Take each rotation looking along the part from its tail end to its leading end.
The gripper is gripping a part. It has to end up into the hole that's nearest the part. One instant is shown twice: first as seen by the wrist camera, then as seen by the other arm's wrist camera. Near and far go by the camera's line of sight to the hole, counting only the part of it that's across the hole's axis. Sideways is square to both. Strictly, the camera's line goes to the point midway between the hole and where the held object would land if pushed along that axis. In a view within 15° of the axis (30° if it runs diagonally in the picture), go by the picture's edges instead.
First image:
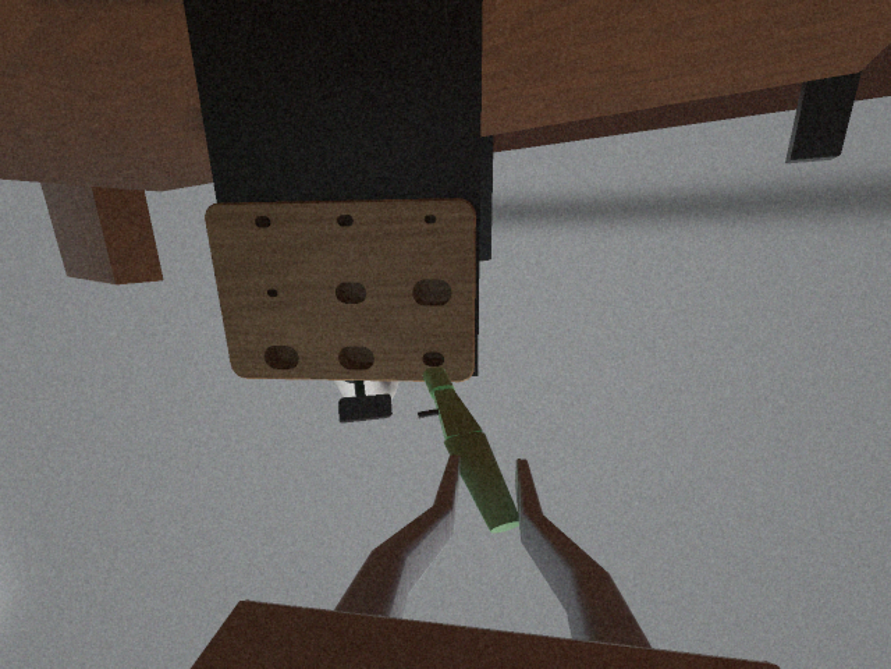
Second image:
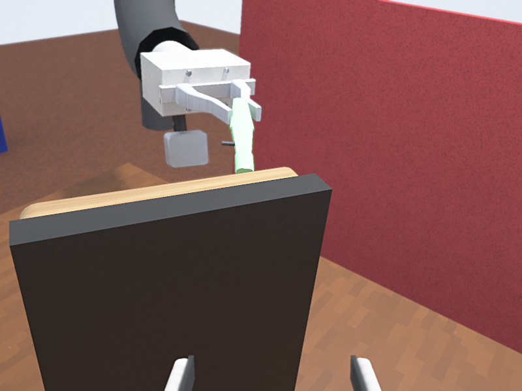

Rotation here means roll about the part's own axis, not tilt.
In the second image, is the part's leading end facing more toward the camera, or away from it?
toward
